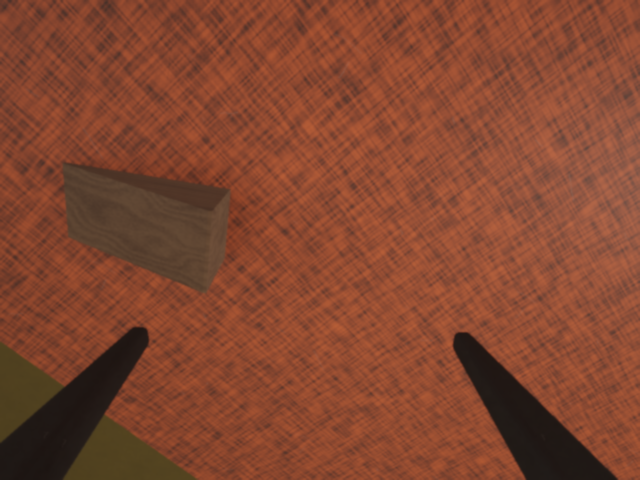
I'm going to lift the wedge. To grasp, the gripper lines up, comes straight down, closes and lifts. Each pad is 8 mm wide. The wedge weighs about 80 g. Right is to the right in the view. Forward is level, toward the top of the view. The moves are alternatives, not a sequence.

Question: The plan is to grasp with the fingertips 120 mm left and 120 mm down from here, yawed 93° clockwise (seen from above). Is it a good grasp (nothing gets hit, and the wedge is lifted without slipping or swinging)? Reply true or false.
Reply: true

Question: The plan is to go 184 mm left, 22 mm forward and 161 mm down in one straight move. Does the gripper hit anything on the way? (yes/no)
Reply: yes

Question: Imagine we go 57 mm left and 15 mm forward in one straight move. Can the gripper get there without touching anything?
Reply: Yes.

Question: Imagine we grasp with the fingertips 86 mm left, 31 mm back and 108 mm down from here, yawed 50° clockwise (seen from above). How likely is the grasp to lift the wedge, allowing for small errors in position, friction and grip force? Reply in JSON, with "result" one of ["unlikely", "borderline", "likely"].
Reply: {"result": "unlikely"}

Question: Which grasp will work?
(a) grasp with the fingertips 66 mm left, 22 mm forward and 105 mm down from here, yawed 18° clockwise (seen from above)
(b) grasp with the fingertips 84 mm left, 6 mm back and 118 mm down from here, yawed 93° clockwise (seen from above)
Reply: (b)

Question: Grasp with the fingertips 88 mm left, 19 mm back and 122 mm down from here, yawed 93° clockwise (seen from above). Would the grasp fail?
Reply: No

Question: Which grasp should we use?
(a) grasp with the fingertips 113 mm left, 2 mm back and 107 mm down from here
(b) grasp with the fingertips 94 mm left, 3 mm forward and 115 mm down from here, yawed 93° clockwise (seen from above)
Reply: (b)
